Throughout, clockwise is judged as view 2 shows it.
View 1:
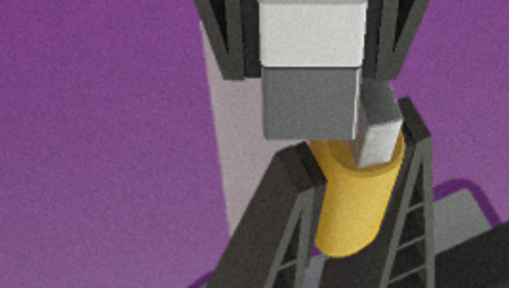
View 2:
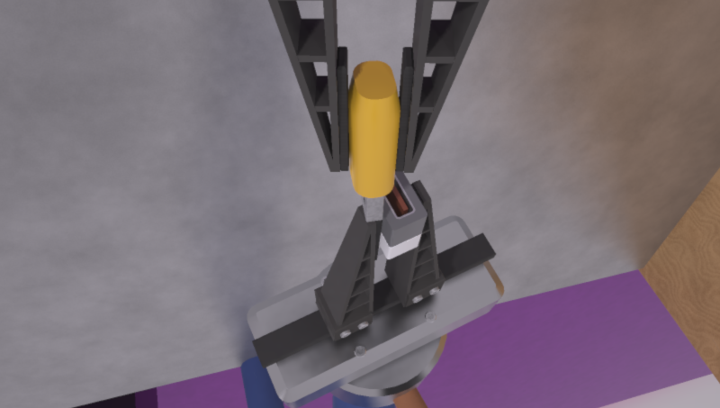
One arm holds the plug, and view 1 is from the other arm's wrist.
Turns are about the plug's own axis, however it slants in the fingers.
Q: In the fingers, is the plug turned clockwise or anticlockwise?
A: anticlockwise
